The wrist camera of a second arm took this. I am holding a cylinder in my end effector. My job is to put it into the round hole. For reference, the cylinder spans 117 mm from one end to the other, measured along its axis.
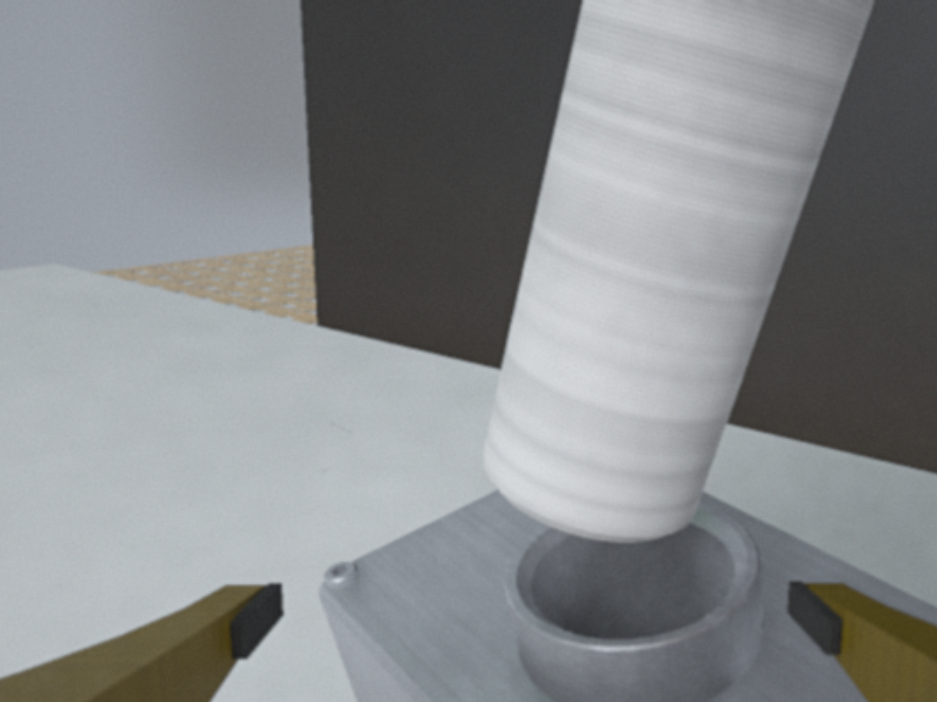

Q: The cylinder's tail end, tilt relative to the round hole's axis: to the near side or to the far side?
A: Far side
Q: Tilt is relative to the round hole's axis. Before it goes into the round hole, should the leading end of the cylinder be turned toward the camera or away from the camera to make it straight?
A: away
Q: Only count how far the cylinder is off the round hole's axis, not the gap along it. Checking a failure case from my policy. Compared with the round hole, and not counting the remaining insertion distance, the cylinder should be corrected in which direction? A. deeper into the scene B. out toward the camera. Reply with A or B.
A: A
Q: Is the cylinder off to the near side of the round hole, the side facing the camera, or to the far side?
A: near
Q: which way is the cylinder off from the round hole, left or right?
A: left
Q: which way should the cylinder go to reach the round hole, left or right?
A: right
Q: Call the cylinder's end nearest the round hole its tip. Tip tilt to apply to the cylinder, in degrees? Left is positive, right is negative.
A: -22°
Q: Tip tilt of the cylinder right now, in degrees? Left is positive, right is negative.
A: +22°
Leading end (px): (586, 491)
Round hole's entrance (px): (630, 563)
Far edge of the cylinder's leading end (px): (580, 451)
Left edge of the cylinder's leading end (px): (493, 472)
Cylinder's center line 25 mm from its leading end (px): (633, 327)
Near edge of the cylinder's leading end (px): (594, 538)
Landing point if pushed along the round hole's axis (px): (600, 578)
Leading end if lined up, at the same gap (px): (618, 476)
